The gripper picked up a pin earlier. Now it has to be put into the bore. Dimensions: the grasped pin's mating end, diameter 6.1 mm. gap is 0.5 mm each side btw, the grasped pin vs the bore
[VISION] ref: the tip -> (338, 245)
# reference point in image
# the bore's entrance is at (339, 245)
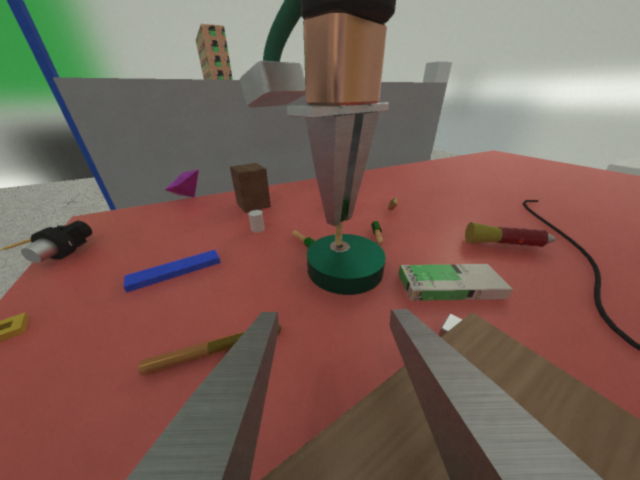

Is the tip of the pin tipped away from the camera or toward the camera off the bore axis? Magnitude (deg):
0 degrees

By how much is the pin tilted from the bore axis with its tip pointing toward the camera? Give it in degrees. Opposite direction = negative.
0

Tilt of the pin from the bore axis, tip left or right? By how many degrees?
0 degrees
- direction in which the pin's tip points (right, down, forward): [0.01, 0.86, 0.52]
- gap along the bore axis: 1.4 mm
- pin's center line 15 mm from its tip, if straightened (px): (338, 232)
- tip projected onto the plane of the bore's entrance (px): (338, 246)
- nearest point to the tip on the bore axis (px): (339, 244)
